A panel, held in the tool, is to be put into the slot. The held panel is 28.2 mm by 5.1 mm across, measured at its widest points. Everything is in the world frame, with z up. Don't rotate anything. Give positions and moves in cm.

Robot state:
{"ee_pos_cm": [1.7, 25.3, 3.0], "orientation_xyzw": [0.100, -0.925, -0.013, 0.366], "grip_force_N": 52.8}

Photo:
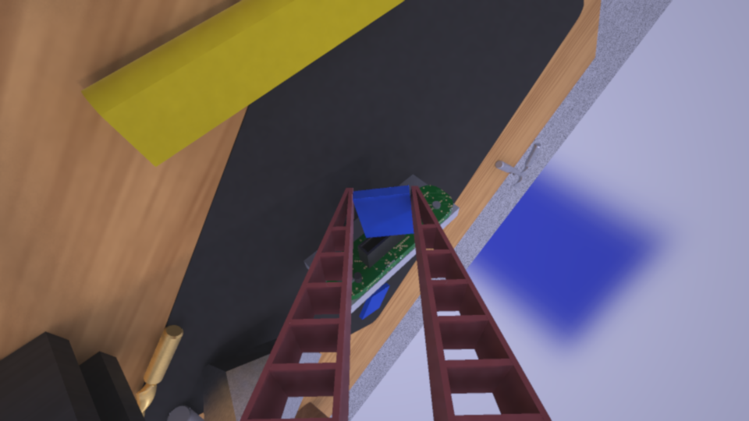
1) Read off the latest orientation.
[0.100, -0.925, -0.013, 0.366]
